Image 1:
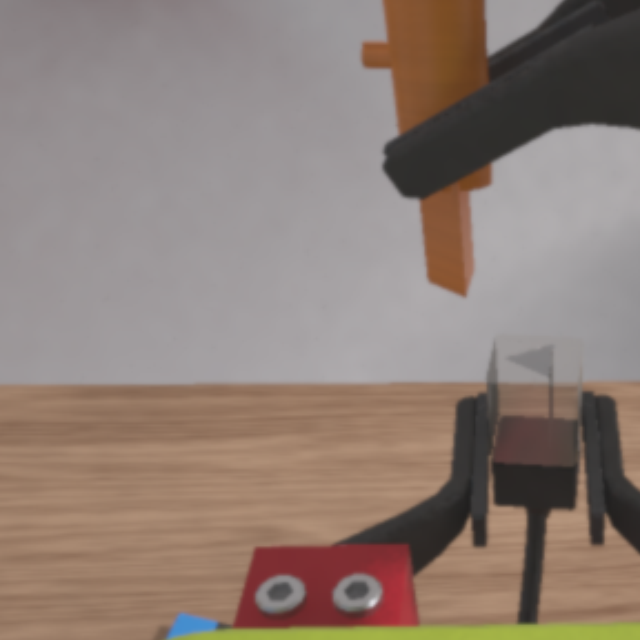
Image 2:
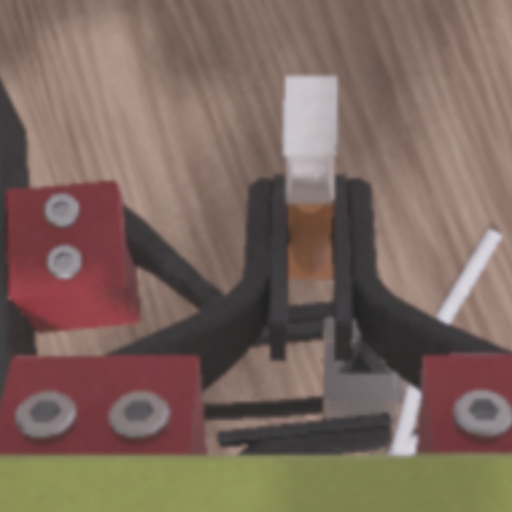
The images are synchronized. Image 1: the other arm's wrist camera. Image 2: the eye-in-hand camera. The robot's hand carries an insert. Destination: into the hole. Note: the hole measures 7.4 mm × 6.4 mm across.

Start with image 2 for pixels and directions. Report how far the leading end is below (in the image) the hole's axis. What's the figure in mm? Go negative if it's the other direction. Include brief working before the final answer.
Leading end at (310, 267), hole at (363, 358)
Gap along the axis ≈ 16.5 mm
Pushed straight in, it lands at (310, 301)
Its miss has a component of 57.3 px up in the image
Scale that way ≈ 6.7 px/mm
Offset = 57.3 / 6.7 = 8.6 mm
Answer: -8.6
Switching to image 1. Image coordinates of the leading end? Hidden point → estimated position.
(456, 284)
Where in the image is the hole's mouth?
(535, 359)
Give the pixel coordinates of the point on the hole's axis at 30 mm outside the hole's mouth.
(532, 151)
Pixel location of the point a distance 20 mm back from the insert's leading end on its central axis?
(443, 123)
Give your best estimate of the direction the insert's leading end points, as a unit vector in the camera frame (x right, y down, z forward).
[0.01, 0.74, 0.67]
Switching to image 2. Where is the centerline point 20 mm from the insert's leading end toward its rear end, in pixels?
(310, 216)
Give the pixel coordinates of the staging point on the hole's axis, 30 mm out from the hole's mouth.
(374, 302)
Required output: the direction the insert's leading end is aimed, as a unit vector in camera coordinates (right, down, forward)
[-0.01, 0.30, 0.95]
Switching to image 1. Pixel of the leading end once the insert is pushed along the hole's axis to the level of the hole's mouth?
(464, 391)
